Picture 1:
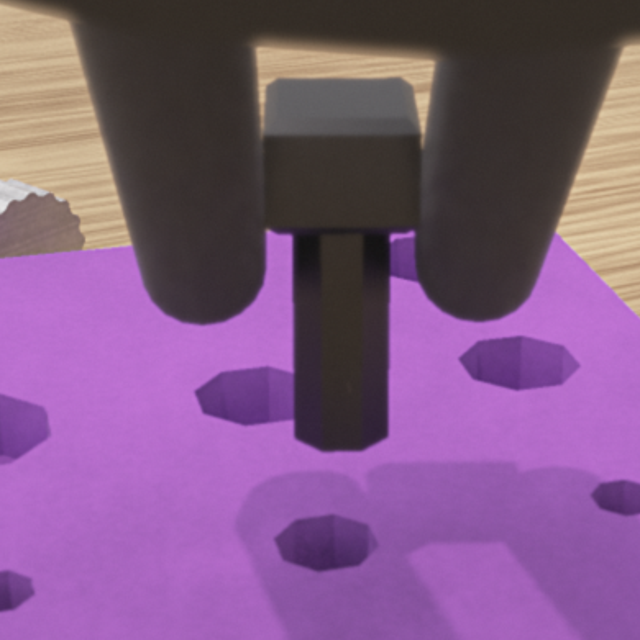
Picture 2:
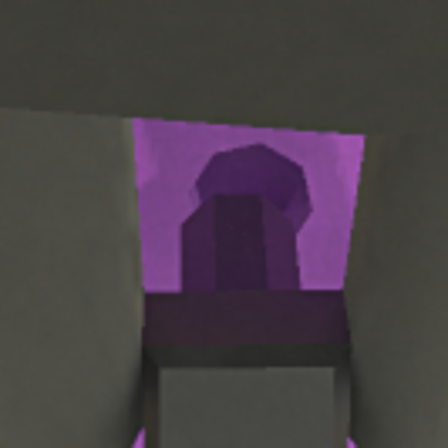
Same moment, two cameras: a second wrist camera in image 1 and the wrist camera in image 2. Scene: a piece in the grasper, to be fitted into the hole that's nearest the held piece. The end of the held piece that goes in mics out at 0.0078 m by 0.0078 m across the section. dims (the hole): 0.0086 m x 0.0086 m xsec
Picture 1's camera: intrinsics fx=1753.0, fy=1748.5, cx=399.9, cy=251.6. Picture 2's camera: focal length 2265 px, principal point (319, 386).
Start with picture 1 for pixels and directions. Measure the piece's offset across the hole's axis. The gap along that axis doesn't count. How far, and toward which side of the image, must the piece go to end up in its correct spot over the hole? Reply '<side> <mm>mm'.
left 1.3mm
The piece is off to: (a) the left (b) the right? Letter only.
b
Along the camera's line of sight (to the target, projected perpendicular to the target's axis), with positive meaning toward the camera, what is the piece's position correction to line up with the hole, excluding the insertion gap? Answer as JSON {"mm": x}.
{"mm": -1.6}
